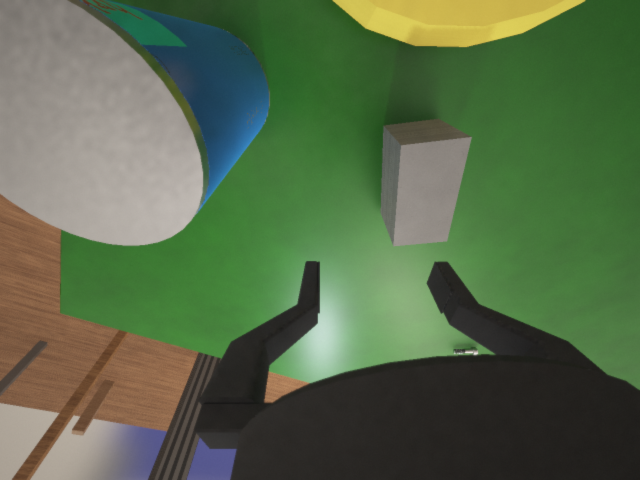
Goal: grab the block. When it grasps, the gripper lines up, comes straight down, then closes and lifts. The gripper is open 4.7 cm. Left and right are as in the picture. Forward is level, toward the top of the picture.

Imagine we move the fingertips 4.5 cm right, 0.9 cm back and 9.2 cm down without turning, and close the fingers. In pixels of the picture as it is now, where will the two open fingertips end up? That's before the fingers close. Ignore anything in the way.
(379, 194) and (442, 194)

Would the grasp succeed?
Yes.

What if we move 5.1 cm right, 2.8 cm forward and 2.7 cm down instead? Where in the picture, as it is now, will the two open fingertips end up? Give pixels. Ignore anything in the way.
(434, 184) and (540, 185)

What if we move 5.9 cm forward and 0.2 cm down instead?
(319, 120) and (482, 121)

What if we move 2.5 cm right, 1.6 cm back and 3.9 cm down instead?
(362, 244) and (442, 245)

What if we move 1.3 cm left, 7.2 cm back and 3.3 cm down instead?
(301, 312) and (367, 313)

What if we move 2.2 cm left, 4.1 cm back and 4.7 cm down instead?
(286, 266) and (356, 267)

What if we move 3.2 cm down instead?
(319, 229) and (408, 230)

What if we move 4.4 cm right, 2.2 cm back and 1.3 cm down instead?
(405, 285) and (495, 285)
